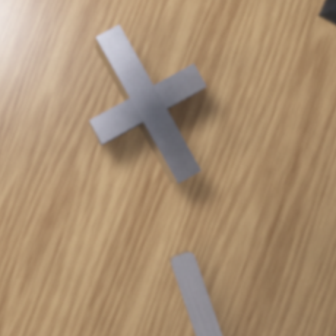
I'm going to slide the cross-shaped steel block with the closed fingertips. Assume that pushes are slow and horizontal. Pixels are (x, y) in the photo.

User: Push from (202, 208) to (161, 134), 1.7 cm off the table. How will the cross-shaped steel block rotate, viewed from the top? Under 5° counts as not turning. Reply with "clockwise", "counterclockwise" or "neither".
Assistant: neither
